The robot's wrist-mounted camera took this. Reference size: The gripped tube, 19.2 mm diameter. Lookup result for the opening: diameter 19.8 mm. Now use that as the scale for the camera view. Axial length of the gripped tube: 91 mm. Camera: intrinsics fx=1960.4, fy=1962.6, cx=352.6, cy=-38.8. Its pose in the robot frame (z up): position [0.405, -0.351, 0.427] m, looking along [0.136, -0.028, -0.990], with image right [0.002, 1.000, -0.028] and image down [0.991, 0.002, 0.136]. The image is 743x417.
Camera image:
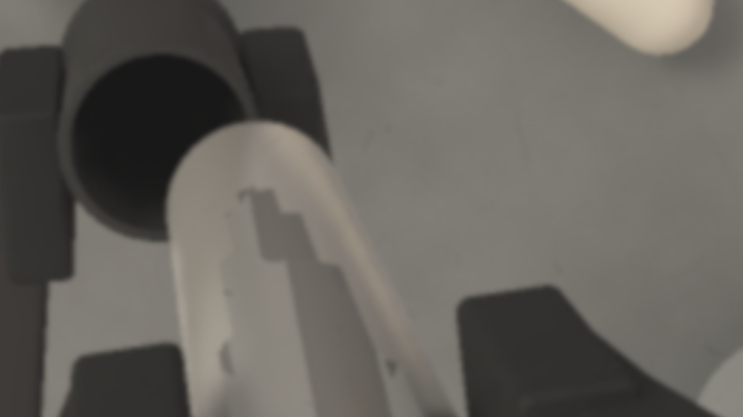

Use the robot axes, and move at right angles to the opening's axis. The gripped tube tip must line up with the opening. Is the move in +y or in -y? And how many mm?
-y, 10 mm
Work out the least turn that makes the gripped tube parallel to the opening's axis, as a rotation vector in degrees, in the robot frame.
[0, -1, 0]
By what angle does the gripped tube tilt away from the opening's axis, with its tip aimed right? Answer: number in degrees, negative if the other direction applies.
0
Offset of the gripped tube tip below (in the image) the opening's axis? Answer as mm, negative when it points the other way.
7
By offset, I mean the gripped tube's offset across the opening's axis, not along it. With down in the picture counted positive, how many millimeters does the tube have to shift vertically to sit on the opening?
-7 mm
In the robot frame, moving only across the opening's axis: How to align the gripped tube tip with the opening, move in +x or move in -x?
-x
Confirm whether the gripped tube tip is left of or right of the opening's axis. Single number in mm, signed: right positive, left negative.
10
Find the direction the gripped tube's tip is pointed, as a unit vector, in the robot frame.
[0.01, -0.15, -0.99]
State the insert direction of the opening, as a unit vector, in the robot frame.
[0.03, -0.15, -0.99]
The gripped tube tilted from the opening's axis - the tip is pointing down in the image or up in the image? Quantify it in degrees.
Up, 1 degree
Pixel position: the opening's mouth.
(160, 142)
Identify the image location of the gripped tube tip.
(254, 206)
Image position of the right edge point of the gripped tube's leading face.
(333, 204)
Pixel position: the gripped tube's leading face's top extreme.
(254, 128)
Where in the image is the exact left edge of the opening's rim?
(70, 145)
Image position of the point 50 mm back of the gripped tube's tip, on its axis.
(299, 354)
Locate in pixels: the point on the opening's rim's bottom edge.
(161, 231)
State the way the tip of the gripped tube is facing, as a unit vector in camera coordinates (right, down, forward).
[-0.12, -0.13, 0.98]
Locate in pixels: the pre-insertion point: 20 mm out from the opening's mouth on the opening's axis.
(165, 182)
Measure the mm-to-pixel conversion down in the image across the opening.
9.0
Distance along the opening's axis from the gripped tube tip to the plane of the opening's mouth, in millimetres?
Hard to tell from nearly end-on: about 0 to 12 mm. A look from the side would help.
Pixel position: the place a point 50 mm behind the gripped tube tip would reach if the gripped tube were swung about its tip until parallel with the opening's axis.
(296, 341)
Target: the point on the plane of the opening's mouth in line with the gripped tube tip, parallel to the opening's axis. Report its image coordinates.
(253, 200)
